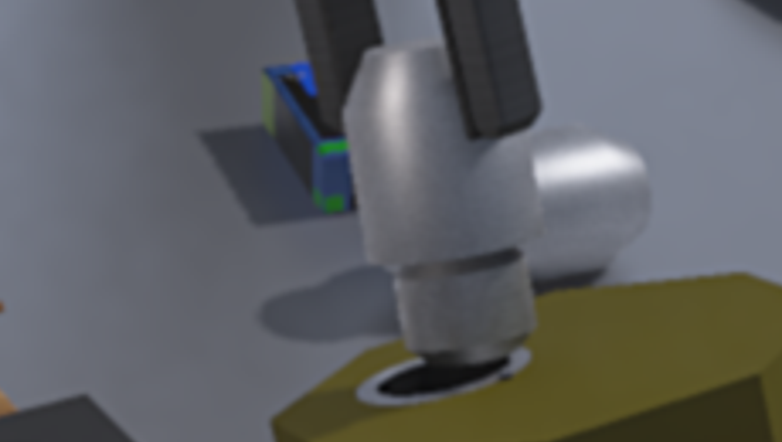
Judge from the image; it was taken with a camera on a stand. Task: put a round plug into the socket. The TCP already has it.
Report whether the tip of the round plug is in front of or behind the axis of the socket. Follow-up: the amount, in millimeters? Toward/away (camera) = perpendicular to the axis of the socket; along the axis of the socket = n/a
2 mm in front
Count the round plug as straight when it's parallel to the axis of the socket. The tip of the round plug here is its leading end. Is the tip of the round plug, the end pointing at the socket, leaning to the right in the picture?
No
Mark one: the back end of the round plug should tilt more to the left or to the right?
left
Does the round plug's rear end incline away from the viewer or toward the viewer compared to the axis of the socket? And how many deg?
4.3 degrees away
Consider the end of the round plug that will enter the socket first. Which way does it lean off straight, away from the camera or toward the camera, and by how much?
Toward the camera, 4.3°
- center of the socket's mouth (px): (444, 374)
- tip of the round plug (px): (474, 354)
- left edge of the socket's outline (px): (376, 390)
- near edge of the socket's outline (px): (447, 391)
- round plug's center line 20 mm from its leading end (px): (448, 198)
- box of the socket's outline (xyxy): [376, 351, 511, 397]
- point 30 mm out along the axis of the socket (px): (392, 145)
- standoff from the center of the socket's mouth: 2 mm
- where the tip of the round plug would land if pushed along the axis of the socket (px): (477, 370)
